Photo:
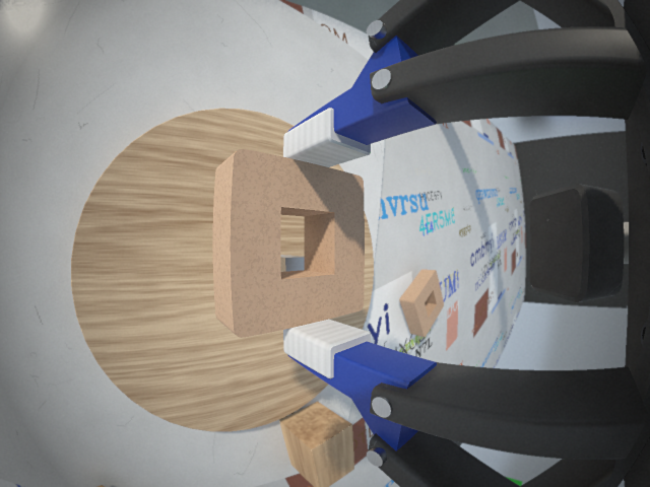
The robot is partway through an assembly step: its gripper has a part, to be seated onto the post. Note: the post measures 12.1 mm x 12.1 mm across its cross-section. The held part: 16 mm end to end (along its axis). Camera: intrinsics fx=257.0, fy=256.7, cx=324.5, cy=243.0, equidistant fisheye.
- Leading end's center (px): (281, 243)
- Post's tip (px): (298, 272)
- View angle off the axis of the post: 34°
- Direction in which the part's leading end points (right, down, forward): [-0.65, 0.00, 0.76]
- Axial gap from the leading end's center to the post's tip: 14 mm
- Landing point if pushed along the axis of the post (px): (262, 243)
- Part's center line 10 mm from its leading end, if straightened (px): (297, 243)
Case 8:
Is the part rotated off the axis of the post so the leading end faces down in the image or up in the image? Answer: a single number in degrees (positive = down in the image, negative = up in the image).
0
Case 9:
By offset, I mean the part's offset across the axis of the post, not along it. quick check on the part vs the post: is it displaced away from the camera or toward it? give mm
toward the camera, 17 mm
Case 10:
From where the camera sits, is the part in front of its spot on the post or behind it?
in front
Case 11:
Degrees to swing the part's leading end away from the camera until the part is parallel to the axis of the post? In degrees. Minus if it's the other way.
1
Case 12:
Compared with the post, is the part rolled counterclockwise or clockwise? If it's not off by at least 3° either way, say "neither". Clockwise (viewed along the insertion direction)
neither
